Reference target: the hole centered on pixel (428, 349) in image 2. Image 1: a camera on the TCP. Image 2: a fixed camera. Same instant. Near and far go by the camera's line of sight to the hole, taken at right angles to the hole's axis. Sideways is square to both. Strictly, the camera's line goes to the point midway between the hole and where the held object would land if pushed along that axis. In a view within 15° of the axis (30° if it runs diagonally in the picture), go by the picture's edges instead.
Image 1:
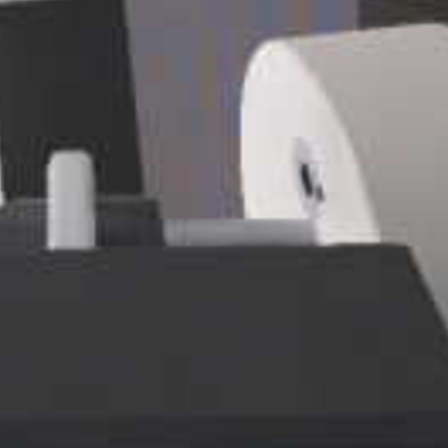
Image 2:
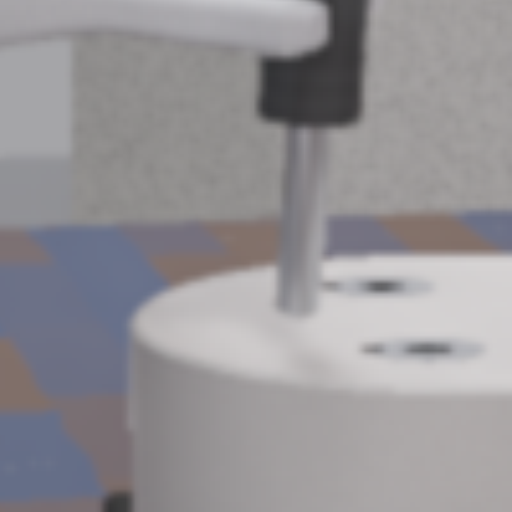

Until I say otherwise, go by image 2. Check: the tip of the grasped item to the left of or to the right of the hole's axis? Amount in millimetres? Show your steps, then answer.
Tip at [297, 314], hole at [428, 349]
Gap along the axis ≈ 3.0 mm
Pushed straight in, it lands at [296, 347]
Its miss has a component of 131.2 px to the left
Scale that way ≈ 11.35 px/mm
Offset = 131.2 / 11.35 = 11.6 mm
So: 11.6 mm left
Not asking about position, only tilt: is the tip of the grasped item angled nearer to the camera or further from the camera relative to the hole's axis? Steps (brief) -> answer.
If it were straight, the grasped item would be seen about 78° from end-on
It's seen about 74° from end-on
Its back end leans 78 - 74 = 4° nearer to the camera, so its tip points further from the camera
So: Further
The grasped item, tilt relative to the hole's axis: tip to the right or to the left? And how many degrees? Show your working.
Tip at [297, 314]
20 mm back along its center line: [310, 94]
If it were straight, that would be at [297, 90]
The difference has a component of 13.5 px to the right
At about 11.48 px/mm, that's 13.5 / 11.48 = 1.2 mm
Its back end leans asin(1.2 / 20) = 3° that way, so its tip points to the left
So: 3° left
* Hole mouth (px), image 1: [306, 179]
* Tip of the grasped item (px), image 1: [316, 237]
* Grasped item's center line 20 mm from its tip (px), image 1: [140, 240]
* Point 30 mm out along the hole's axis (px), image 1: [72, 207]
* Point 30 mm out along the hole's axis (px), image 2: [429, 12]
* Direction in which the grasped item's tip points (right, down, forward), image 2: [-0.07, 0.97, 0.22]
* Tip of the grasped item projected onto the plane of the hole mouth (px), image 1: [342, 234]
